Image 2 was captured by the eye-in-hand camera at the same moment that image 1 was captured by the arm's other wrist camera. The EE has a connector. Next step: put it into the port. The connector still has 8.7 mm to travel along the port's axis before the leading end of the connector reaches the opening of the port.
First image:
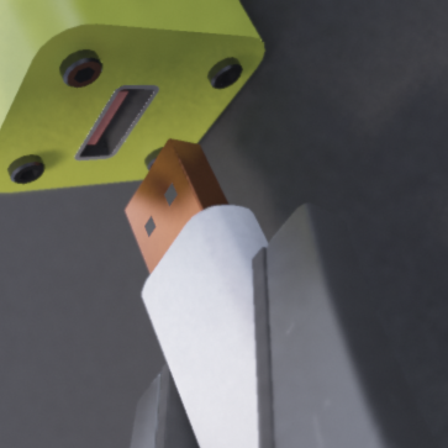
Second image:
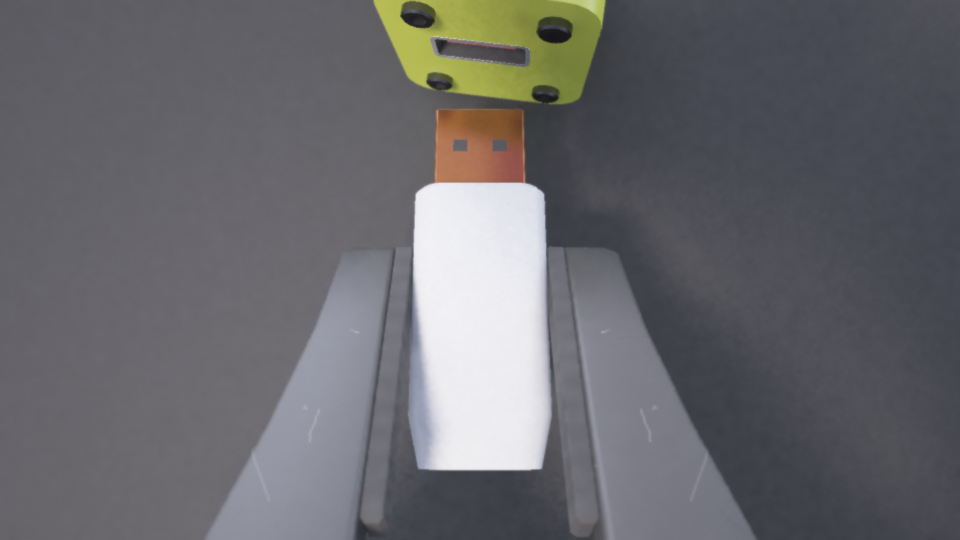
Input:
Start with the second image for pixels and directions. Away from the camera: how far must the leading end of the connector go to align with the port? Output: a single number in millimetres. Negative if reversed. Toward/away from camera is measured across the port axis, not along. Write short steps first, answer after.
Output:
The second image: tip at (479, 117), port at (480, 52)
The first image: tip at (161, 177), port at (115, 124)
Let g be the gap along the axis, d the offset away from the second image's camera, and s the offset to the right in the second image
s ≈ 1.2 mm
In the second image it looks 8.5 mm out along the axis: 0.91 g + 0.41 d = 8.5
In the first image it looks 1.9 mm across the axis (right is positive): 0.66 d + 0.76 s = 1.9
Solving: g = 8.7 mm, d = 1.5 mm
Answer: -1.5
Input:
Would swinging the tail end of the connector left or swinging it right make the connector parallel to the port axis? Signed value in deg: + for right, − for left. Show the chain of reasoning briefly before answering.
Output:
Tip at (479, 117)
30 mm back along its center line: (479, 326)
If it were straight, that would be at (448, 328)
The difference has a component of 29.1 px right
At about 7.58 px/mm, that's 29.1 / 7.58 = 3.8 mm
Its tail end leans asin(3.8 / 30) = 7° that way, so its tip points left
Answer: -7
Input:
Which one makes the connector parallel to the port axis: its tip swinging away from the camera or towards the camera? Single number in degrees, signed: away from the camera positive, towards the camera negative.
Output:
-14
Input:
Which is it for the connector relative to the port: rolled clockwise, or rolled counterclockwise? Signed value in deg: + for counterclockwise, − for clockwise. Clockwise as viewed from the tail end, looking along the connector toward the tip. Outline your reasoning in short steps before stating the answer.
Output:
Across its tip, its midline runs from (437, 117) to (522, 117)
Matched to the port, that would run from (437, 118) to (522, 116)
So it's rolled about 2° clockwise
Answer: -2
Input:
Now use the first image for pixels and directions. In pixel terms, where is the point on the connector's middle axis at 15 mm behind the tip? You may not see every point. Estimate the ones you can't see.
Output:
(204, 276)
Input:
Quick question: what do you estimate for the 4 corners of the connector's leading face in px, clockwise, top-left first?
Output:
(168, 136), (200, 142), (154, 213), (123, 209)
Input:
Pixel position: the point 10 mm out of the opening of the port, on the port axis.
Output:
(150, 193)
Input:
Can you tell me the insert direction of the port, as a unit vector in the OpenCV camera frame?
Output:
[-0.45, -0.87, 0.19]
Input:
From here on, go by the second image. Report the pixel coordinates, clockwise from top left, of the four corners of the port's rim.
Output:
(434, 38), (525, 48), (525, 64), (438, 54)
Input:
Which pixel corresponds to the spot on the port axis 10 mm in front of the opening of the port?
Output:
(470, 121)
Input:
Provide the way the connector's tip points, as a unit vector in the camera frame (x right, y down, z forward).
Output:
[0.00, -0.96, 0.29]
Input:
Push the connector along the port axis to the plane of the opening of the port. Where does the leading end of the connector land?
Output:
(488, 58)
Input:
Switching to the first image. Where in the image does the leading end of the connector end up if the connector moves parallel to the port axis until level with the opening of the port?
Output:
(130, 118)
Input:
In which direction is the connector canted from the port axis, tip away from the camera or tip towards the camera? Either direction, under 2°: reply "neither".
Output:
Away
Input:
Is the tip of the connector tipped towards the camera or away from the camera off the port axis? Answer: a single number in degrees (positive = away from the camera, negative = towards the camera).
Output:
15
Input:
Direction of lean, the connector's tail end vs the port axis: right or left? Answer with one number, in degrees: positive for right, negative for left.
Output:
-3
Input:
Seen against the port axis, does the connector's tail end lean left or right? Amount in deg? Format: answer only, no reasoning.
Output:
3° left
